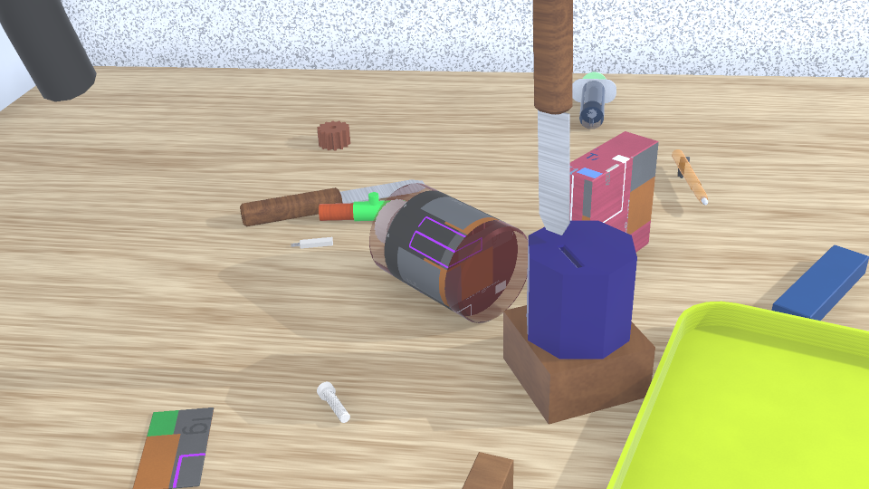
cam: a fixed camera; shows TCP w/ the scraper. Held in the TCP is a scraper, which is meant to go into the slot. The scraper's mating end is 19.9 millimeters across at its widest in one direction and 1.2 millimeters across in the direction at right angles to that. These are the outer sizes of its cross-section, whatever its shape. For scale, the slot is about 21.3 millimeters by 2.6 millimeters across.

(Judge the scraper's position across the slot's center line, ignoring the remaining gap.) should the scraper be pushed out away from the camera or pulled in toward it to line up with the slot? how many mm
pulled in toward the camera, 16.7 mm

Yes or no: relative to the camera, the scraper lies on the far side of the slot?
Yes

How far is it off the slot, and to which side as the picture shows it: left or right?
8.9 mm to the left

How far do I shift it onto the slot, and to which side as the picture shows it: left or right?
8.9 mm to the right

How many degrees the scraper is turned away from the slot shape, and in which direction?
23° counterclockwise

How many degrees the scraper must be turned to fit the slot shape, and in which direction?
23° clockwise

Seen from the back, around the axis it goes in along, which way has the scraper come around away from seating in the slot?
Counterclockwise

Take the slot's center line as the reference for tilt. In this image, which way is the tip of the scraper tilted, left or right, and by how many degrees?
Right, 2 degrees

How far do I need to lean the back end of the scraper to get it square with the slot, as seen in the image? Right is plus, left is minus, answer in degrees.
2°

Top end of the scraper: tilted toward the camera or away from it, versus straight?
Away

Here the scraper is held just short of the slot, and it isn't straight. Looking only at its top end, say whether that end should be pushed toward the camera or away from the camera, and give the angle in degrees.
Toward the camera, 4°

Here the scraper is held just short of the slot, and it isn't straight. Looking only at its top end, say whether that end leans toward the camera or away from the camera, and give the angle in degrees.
Away from the camera, 4°
